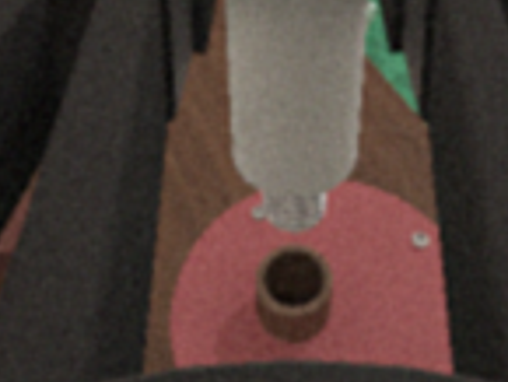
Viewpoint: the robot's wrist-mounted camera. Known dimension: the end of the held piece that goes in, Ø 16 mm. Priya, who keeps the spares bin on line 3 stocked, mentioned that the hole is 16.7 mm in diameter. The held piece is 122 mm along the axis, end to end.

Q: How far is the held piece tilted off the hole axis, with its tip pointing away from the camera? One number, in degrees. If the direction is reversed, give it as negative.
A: -2
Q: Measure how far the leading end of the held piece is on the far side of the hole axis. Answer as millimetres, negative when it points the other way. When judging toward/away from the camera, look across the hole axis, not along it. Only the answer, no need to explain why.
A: 2.0
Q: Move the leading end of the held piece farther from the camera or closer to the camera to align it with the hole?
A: Closer
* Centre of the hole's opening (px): x=294, y=277
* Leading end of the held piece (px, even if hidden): x=294, y=207
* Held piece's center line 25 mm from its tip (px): x=295, y=138
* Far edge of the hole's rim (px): x=294, y=249
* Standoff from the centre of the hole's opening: 28.3 mm
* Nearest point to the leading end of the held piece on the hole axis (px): x=294, y=214
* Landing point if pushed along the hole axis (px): x=294, y=270
